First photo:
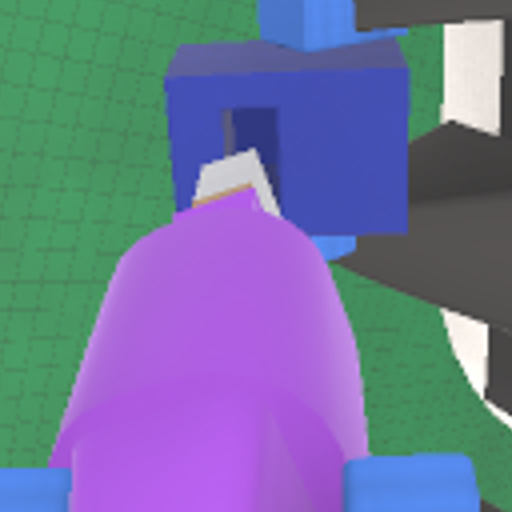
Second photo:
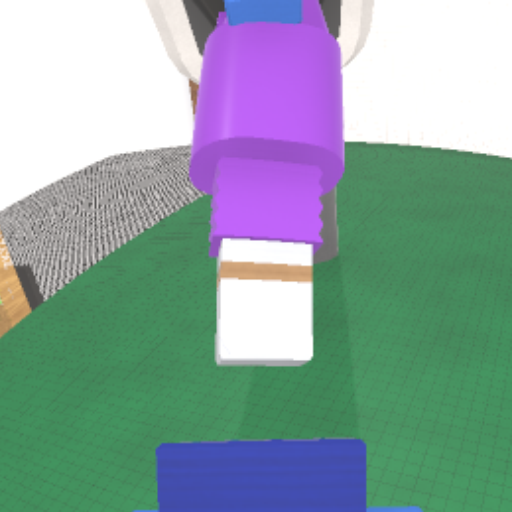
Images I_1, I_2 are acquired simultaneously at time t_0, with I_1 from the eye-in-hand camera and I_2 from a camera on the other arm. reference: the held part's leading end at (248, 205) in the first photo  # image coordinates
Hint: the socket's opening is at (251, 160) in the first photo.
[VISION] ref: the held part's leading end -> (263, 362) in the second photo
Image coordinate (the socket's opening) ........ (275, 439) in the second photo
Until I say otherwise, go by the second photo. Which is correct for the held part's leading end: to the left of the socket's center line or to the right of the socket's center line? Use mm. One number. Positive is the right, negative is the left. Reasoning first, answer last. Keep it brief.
Leading end at (263, 362), socket at (275, 439)
Gap along the axis ≈ 10.3 mm
Pushed straight in, it lands at (264, 439)
Its miss has a component of 11.5 px to the left
Scale that way ≈ 7.54 px/mm
Offset = 11.5 / 7.54 = 1.5 mm
Final answer: -1.5

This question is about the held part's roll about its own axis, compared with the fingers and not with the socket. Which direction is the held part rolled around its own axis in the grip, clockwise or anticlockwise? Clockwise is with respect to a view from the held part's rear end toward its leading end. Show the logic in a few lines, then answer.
Across its leading end, its midline runs from (219, 362) to (304, 363)
Square in the fingers, that would run from (220, 364) to (306, 361)
So it's rolled about 17° anticlockwise
Final answer: Anticlockwise

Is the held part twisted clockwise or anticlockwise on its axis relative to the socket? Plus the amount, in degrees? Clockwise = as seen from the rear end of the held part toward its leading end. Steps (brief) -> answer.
Across its leading end, its midline runs from (219, 362) to (304, 363)
Matched to the socket, that would run from (220, 364) to (306, 361)
So it's rolled about 17° anticlockwise
Final answer: 17 deg anticlockwise
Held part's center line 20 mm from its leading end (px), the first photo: (239, 288)
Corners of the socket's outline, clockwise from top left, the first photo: (221, 110), (275, 108), (280, 208), (228, 211)
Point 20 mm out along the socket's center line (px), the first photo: (243, 228)
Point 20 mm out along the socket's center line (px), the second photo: (274, 292)
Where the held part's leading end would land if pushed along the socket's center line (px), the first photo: (252, 172)
